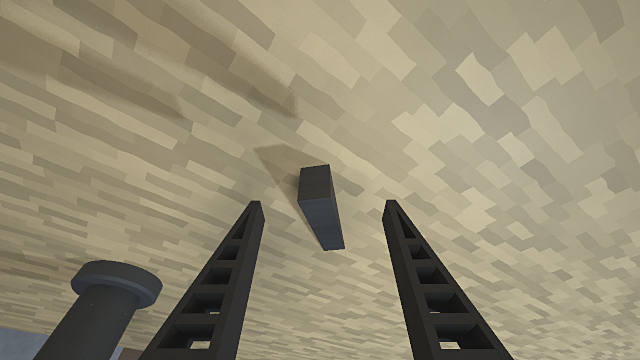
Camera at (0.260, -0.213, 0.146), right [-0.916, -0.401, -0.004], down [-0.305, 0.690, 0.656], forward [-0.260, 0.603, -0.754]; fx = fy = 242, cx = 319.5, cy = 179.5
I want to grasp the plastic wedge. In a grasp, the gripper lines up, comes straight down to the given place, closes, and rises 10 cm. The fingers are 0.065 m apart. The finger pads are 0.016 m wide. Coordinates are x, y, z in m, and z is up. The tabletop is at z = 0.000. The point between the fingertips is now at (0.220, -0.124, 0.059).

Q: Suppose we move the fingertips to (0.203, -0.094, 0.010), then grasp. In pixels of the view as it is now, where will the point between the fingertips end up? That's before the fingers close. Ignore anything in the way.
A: (327, 192)

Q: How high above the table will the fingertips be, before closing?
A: 0.010 m

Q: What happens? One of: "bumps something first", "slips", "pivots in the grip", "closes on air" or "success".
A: success
